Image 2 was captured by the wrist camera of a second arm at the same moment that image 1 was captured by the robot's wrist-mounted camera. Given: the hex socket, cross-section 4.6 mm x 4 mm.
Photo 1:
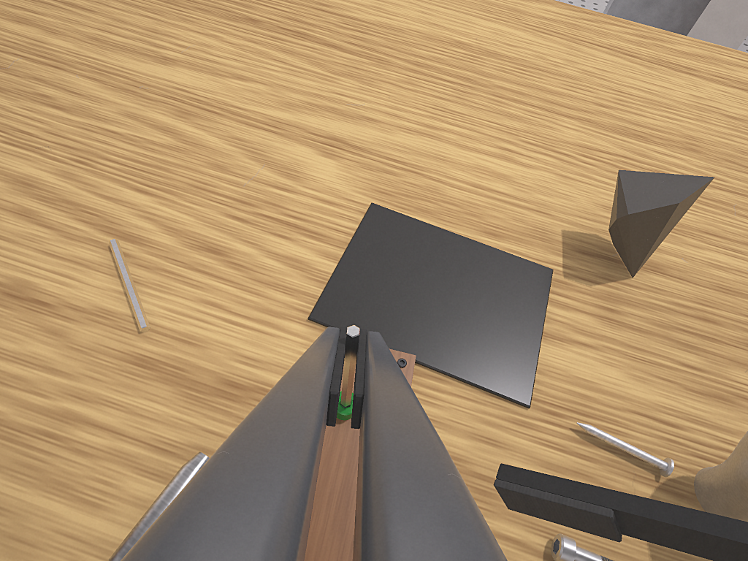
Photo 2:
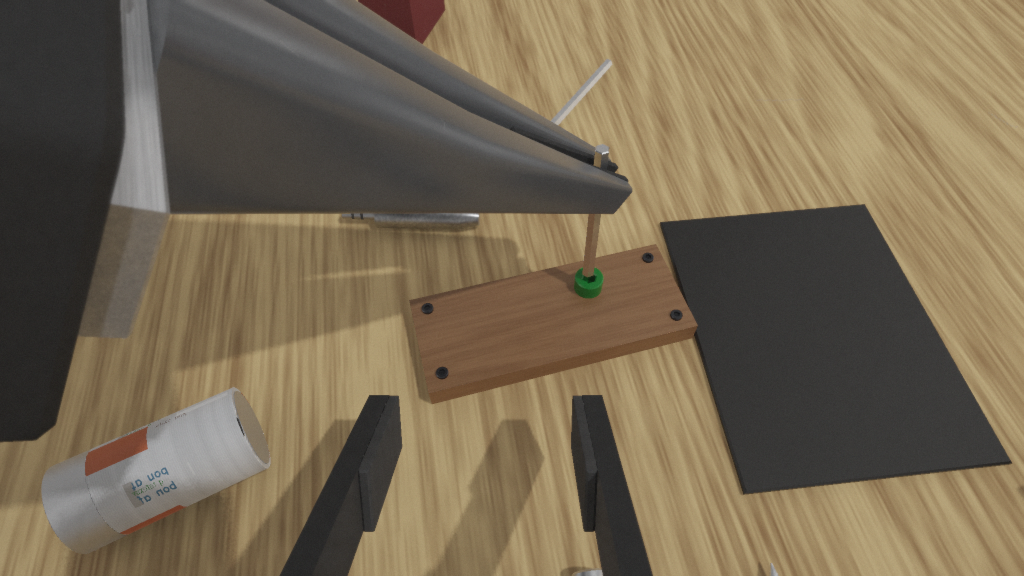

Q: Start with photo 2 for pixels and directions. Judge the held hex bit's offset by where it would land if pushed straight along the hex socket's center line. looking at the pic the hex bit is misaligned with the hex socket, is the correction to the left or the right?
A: to the right

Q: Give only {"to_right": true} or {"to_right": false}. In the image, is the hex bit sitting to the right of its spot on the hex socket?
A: {"to_right": false}

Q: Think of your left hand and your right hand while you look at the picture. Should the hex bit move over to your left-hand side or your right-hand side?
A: It should move over to the right-hand side.

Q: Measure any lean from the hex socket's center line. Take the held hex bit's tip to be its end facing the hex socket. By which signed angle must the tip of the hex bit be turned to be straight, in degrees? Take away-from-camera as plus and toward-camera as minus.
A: +2°

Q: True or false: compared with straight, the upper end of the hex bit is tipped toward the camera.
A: False
